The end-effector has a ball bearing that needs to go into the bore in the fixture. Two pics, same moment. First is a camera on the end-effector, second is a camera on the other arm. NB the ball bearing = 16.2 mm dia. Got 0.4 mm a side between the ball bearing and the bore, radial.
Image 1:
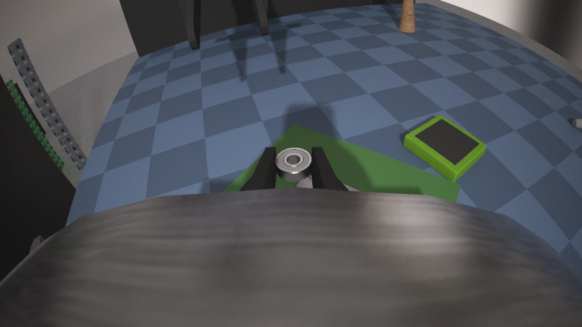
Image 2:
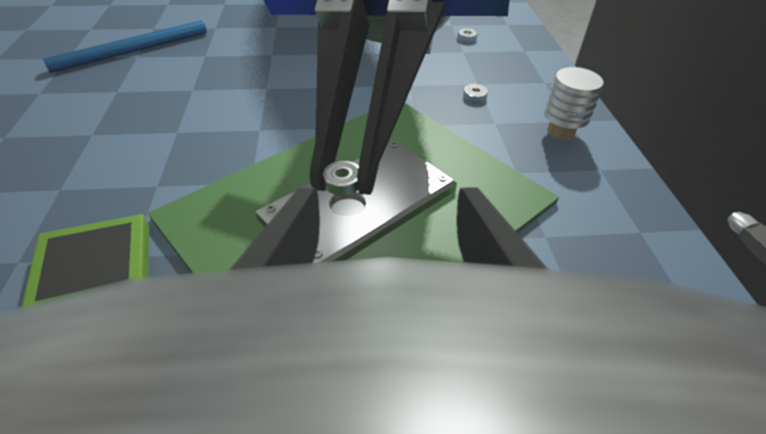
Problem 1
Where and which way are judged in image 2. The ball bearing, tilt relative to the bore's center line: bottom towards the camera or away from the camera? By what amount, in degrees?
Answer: 0 deg
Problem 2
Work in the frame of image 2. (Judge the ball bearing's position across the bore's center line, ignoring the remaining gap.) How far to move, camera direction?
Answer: 15.9 mm away from the camera.
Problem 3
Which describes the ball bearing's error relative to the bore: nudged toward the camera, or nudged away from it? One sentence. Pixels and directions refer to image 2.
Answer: It's nudged toward the camera.
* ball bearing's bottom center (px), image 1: (294, 168)
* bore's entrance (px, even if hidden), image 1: (306, 229)
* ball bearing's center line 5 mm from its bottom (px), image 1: (293, 160)
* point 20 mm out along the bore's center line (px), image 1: (303, 204)
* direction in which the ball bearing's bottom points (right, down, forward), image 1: [0.07, 0.72, 0.69]
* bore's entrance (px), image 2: (347, 202)
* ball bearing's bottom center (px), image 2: (343, 182)
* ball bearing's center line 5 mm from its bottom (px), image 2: (342, 173)
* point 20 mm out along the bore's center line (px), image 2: (346, 170)
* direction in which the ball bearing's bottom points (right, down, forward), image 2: [0.02, 0.71, 0.70]
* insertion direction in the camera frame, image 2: [-0.03, 0.71, 0.71]
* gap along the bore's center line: 26.6 mm
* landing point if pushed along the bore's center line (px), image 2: (345, 226)
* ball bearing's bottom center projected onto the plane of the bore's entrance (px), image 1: (299, 204)
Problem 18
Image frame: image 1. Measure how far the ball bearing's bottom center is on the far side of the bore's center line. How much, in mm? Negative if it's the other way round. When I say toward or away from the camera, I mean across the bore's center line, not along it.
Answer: 15.9
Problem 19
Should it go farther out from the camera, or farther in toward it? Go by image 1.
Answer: Farther in toward the camera, 15.9 mm.
